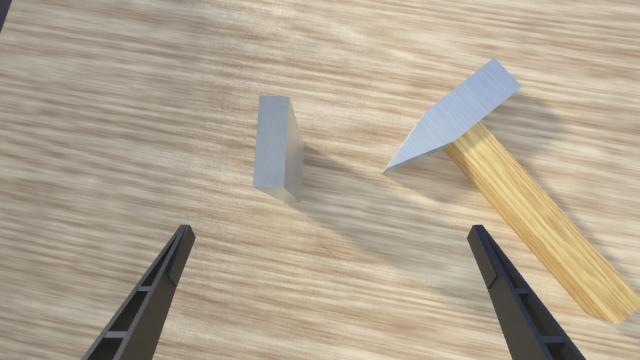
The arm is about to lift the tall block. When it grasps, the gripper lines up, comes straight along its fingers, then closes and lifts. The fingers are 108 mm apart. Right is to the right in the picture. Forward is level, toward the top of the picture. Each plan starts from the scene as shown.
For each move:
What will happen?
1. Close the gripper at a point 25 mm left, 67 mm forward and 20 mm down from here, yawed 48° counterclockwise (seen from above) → It slips out of the fingers as they lift.
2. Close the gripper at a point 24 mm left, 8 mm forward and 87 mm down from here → The fingers miss it, and close on air.
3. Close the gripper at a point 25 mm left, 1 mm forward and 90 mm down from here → The fingers miss it, and close on air.
